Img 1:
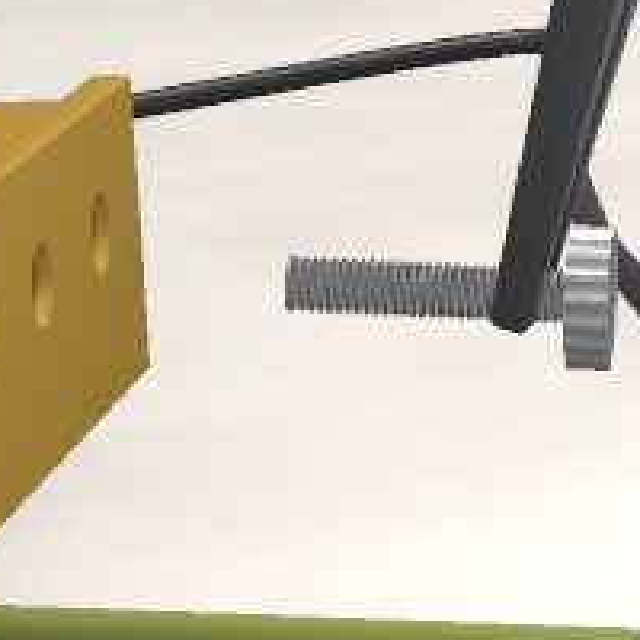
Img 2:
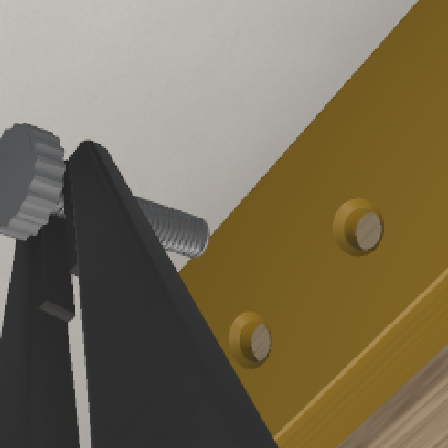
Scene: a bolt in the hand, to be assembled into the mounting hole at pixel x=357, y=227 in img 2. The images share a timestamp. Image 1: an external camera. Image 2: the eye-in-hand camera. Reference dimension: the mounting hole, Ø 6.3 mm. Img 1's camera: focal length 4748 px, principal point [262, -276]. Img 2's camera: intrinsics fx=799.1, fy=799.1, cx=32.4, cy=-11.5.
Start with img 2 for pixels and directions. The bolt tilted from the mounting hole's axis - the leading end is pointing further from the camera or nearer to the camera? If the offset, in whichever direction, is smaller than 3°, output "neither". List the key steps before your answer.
Leading end at [196, 238]
30 mm back along its center line: [25, 182]
If it were straight, that would be at [34, 189]
The difference has a component of 11.9 px further from the camera
At about 4.38 px/mm, that's 11.9 / 4.38 = 2.7 mm
Its back end leans asin(2.7 / 30) = 5° that way, so its leading end points nearer to the camera
Answer: nearer
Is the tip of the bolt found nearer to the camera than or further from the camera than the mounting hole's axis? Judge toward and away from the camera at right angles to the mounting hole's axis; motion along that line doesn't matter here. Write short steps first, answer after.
Img 2: leading end at [196, 238], mounting hole at [357, 227]
Img 1: leading end at [288, 283], mounting hole at [42, 284]
Let g be the gap along the axis, d the offset away from img 2's camera, and s the offset downward in img 2
s ≈ 8.8 mm
In img 2 it looks 20.1 mm out along the axis: 0.57 g + 0.82 d - 0.05 s = 20.1
In img 1 it looks 25.0 mm out along the axis: 0.97 g + 0.17 d + 0.17 s = 25.0
Solving: g = 22.6 mm, d = 9.3 mm
Answer: further
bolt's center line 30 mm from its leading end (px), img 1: [582, 297]
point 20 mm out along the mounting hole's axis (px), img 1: [238, 278]
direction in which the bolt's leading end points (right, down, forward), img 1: [-0.99, -0.03, 0.15]
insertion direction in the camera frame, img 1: [-0.98, 0.05, 0.19]
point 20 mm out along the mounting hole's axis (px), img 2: [273, 196]
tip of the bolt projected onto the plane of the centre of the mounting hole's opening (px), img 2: [293, 266]
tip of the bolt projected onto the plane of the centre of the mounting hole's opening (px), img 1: [73, 289]
